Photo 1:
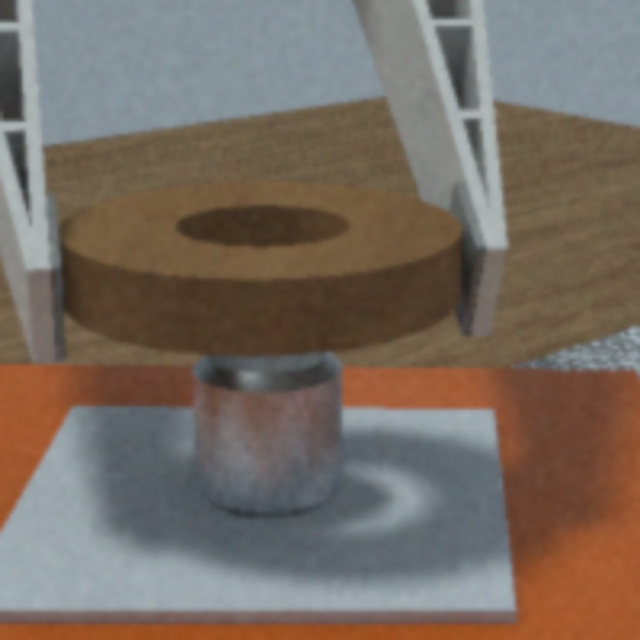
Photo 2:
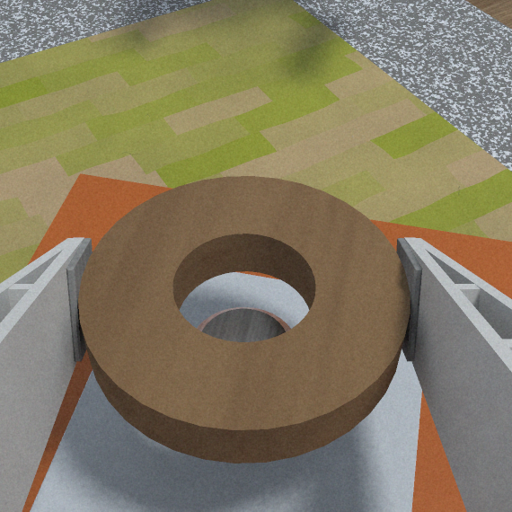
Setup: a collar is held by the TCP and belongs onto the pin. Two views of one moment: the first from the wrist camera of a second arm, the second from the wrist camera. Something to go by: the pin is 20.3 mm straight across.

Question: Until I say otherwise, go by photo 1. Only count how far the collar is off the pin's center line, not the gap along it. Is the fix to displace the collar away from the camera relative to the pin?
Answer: No

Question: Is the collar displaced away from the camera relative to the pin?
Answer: Yes
